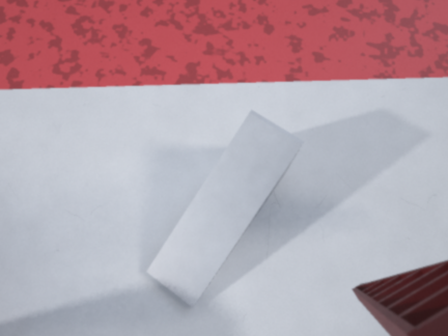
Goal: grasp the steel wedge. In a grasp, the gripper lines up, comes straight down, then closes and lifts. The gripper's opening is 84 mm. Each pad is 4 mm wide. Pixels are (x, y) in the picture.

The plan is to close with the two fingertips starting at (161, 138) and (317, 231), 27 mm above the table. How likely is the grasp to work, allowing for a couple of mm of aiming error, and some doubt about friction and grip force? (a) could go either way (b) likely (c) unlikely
a
